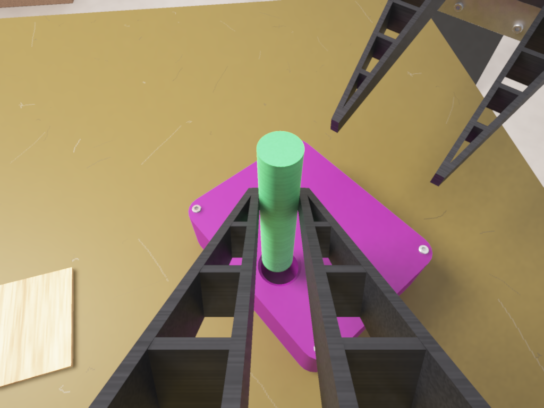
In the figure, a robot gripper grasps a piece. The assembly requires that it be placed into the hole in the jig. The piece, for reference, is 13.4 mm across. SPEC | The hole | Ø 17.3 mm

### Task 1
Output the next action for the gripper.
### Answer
It's lined up and straight, so slide it straight in.

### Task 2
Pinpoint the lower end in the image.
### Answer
[277, 257]

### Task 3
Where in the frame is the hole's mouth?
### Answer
[279, 265]

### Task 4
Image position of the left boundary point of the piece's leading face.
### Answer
[262, 257]

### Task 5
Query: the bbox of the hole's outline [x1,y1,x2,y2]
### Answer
[260, 248, 298, 283]

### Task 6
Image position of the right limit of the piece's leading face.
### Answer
[292, 258]

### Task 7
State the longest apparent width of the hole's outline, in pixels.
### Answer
38 px

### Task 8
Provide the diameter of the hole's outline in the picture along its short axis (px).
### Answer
35 px

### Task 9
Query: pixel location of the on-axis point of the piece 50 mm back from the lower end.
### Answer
[279, 190]

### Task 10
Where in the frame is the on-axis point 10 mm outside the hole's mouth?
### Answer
[280, 255]

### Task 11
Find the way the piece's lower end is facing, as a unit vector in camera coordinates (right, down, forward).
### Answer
[0.00, 0.56, 0.83]

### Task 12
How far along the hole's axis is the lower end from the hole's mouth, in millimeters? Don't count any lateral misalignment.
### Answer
8 mm

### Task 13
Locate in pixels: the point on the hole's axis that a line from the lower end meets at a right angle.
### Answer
[279, 258]

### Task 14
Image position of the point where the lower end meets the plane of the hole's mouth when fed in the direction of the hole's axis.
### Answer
[277, 265]
